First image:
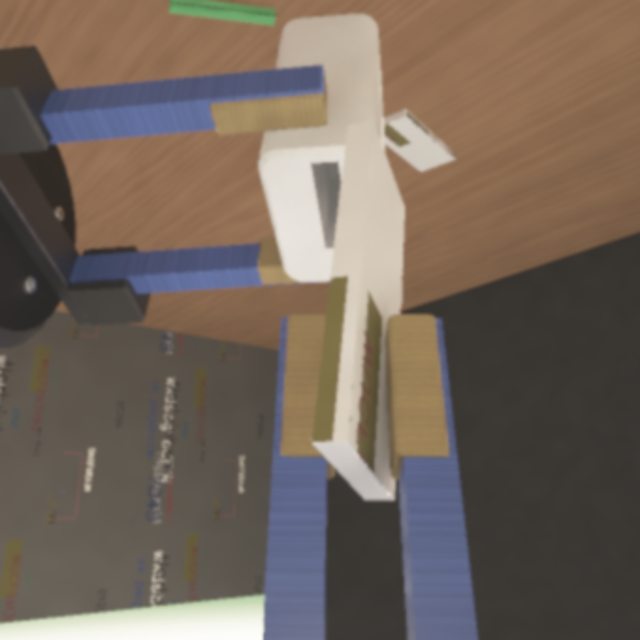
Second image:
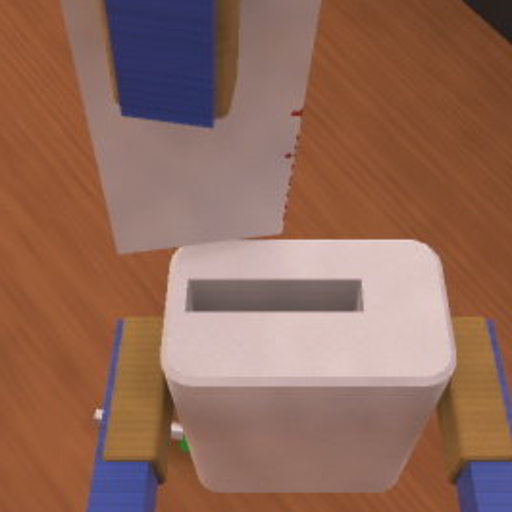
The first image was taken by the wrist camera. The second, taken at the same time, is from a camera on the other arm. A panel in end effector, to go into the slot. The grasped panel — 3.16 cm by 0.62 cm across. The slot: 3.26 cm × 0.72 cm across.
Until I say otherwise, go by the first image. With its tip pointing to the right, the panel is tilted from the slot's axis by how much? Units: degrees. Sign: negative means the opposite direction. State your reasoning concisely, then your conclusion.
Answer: Tip at (378,168)
50 mm back along its center line: (365,344)
If it were straight, that would be at (379,332)
The difference has a component of 12.4 px to the left
At about 4.92 px/mm, that's 12.4 / 4.92 = 2.5 mm
Its tail end leans asin(2.5 / 50) = 3° that way, so its tip points to the right
=> 3

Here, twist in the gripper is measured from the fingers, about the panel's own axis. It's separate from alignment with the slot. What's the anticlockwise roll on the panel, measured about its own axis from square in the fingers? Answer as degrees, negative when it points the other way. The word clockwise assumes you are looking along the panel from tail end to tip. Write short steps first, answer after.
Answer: Across its tip, its midline runs from (366,170) to (390,166)
Square in the fingers, that would run from (366,167) to (390,169)
So it's rolled about 19° anticlockwise
=> 19

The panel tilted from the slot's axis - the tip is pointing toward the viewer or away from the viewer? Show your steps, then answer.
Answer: Tip at (378,168)
50 mm back along its center line: (365,344)
If it were straight, that would be at (379,332)
The difference has a component of 12.8 px away from the viewer
At about 2.79 px/mm, that's 12.8 / 2.79 = 4.6 mm
Its tail end leans asin(4.6 / 50) = 5° that way, so its tip points toward the viewer
=> toward

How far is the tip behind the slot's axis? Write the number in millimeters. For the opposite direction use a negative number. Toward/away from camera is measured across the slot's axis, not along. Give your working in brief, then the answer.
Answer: The first image: tip at (378,168), slot at (331,208)
The second image: tip at (199,231), slot at (274,295)
Let g be the gap along the axis, d the offset away from the first image's camera, and s the offset to the right in the first image
s ≈ 11.9 mm
In the first image it looks -10.6 mm out along the axis: 0.7 g + 0.71 d - 0.03 s = -10.6
In the second image it looks -14.6 mm across the axis (right is positive): 0.99 d + 0.11 s = -14.6
Solving: g = 1.7 mm, d = -16.1 mm
=> -16.1

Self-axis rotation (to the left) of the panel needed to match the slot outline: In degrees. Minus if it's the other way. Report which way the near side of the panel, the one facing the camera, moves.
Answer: -12

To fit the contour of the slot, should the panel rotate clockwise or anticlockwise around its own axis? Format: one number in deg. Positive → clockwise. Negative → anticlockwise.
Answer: 12

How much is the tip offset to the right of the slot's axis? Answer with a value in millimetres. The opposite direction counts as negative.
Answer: 11.9

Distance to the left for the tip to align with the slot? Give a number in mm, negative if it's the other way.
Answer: 11.9
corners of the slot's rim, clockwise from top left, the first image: (310,162), (338,161), (350,247), (325,249)
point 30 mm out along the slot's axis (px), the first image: (326,295)
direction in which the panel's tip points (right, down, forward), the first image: [0.09, -0.81, 0.58]
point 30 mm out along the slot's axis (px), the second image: (274,186)
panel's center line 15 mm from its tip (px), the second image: (198,182)
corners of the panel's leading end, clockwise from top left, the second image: (115,228), (275,208), (281,234), (118,255)
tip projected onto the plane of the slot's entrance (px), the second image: (200,236)
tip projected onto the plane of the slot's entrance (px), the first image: (378,164)

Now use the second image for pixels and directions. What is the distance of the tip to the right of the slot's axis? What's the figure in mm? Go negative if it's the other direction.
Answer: -13.1
